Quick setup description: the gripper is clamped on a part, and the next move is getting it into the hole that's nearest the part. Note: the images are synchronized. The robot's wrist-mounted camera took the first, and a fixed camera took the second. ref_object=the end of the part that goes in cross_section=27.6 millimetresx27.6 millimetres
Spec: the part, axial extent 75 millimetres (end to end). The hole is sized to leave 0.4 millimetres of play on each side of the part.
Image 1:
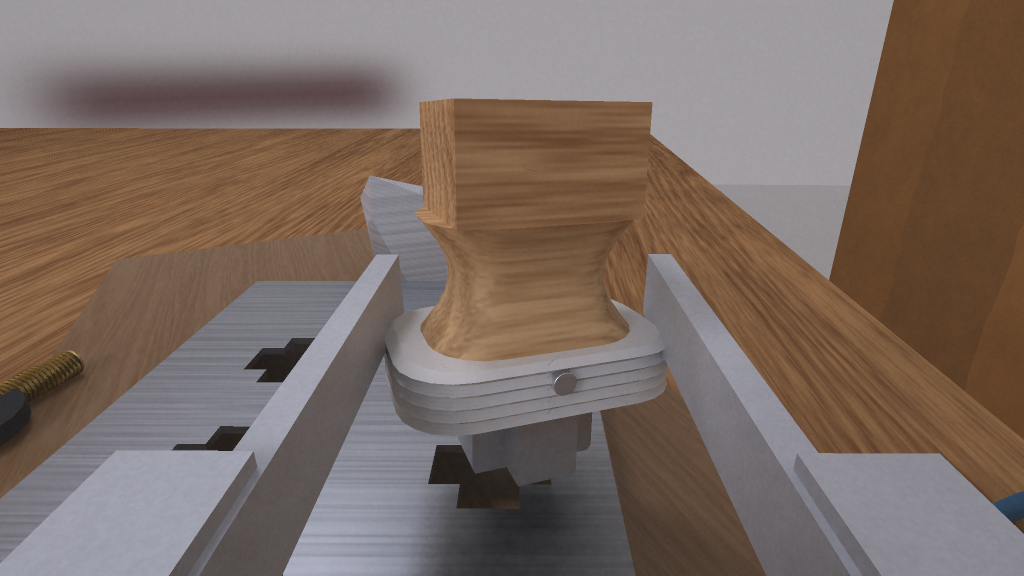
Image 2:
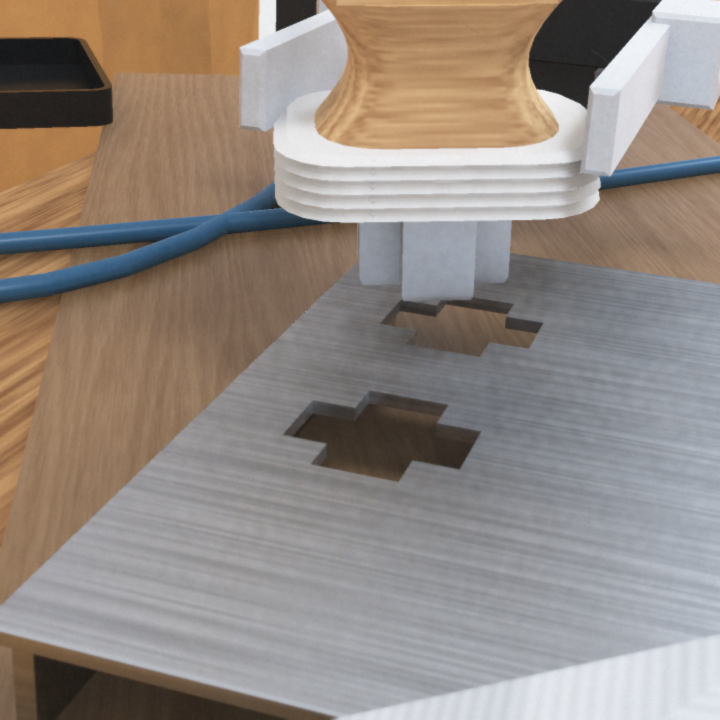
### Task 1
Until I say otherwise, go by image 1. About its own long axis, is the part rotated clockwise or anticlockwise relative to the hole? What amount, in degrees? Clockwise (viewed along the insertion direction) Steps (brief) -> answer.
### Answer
Across its leading end, its midline runs from (467, 457) to (574, 435)
Matched to the hole, that would run from (466, 445) to (580, 446)
So it's rolled about 21° anticlockwise
So: Anticlockwise, 21 degrees
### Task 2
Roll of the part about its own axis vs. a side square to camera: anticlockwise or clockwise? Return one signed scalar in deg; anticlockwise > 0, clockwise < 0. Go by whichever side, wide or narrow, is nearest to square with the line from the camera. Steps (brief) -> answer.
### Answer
Across its leading end, its midline runs from (467, 457) to (574, 435)
Square to the camera, that would run from (466, 444) to (580, 447)
So it's rolled about 21° anticlockwise
So: 21
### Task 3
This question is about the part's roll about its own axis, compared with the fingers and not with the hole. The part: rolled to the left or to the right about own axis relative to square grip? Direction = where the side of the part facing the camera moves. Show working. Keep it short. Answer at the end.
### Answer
Across its leading end, its midline runs from (467, 457) to (574, 435)
Square in the fingers, that would run from (466, 445) to (580, 446)
So it's rolled about 21° to the right
So: Right
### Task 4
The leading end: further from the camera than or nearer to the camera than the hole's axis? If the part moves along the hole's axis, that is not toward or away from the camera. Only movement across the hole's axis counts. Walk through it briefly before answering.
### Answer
Image 1: leading end at (523, 446), hole at (491, 463)
Image 2: leading end at (430, 269), hole at (462, 323)
Let g be the gap along the axis, d the offset away from image 1's camera, and s the offset to the right in image 1
s ≈ 7.6 mm
In image 1 it looks 3.6 mm out along the axis: 0.76 g + 0.65 d - 0.02 s = 3.6
In image 2 it looks 9.7 mm out along the axis: 0.93 g - 0.37 d + 0.07 s = 9.7
Solving: g = 8.3 mm, d = -3.9 mm
So: Nearer
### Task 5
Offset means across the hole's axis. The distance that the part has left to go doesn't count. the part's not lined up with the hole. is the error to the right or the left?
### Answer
to the right
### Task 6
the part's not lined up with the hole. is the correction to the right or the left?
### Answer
to the left
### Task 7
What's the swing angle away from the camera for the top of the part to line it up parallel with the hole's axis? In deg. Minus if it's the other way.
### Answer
-6
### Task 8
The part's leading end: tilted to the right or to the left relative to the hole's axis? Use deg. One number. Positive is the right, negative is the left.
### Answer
-1
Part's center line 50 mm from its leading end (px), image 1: (526, 231)
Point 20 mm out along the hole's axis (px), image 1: (489, 393)
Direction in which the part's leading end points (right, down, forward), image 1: [-0.01, 0.96, 0.29]
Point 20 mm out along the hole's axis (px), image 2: (470, 222)
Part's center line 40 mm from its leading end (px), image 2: (437, 63)
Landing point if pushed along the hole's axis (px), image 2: (428, 310)
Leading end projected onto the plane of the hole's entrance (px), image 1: (523, 474)
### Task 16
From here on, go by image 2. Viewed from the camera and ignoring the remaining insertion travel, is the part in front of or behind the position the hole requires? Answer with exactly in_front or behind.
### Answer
behind
